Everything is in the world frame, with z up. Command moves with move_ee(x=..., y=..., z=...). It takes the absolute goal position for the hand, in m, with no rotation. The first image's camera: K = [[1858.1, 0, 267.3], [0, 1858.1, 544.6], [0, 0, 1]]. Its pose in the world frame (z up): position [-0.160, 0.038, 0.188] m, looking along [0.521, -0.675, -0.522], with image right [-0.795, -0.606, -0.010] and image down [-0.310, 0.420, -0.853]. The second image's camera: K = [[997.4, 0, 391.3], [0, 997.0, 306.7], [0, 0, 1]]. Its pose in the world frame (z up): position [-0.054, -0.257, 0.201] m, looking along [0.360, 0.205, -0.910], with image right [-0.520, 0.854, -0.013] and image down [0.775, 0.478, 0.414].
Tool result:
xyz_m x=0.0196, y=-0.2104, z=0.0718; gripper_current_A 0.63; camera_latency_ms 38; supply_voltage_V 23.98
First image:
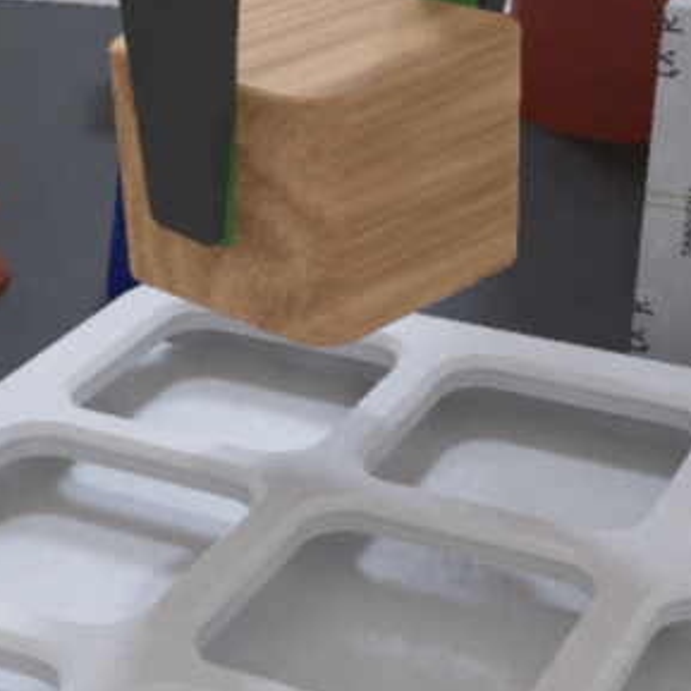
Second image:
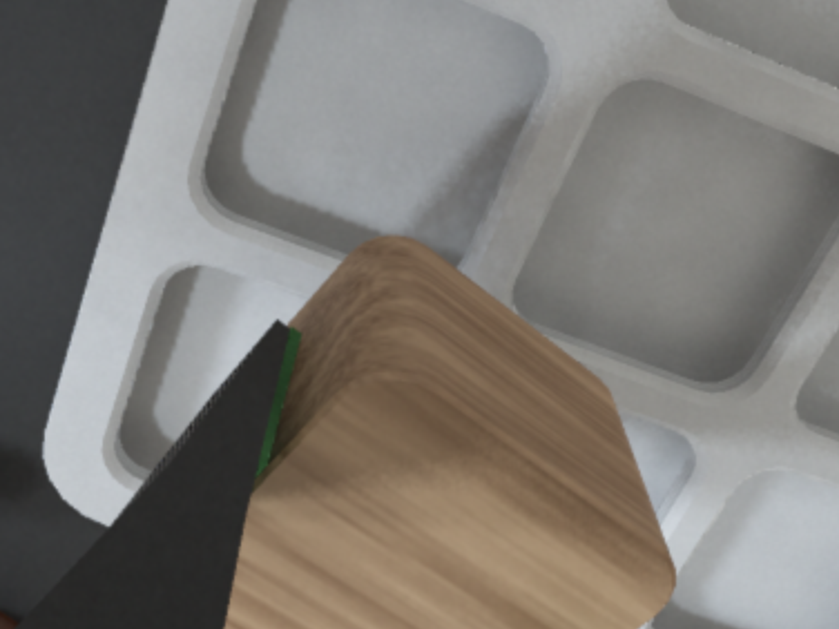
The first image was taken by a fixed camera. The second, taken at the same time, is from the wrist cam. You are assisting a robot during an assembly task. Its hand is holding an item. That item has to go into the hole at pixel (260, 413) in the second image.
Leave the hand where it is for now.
move_ee(x=0.0196, y=-0.2104, z=0.0718)
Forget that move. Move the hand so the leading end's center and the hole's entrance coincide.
move_ee(x=0.0521, y=-0.2260, z=0.0359)
